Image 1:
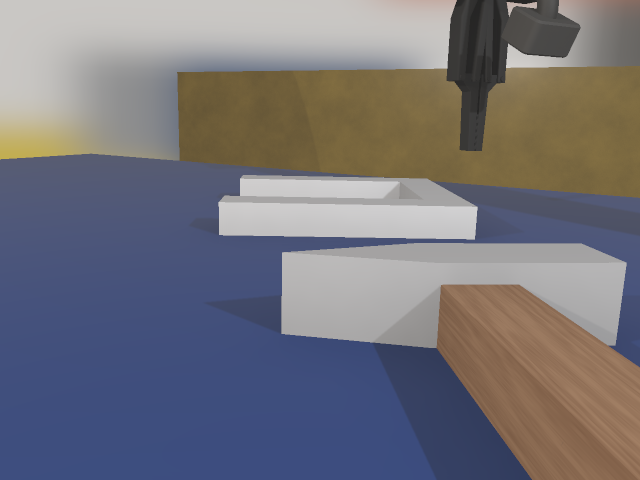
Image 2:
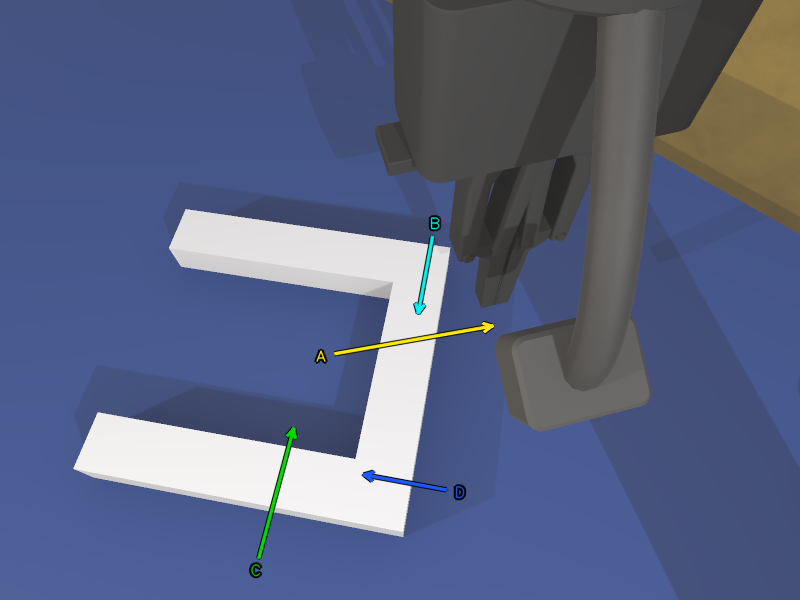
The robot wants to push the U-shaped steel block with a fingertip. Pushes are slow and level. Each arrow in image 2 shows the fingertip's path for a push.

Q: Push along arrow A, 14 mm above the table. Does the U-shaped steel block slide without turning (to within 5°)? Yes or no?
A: Yes
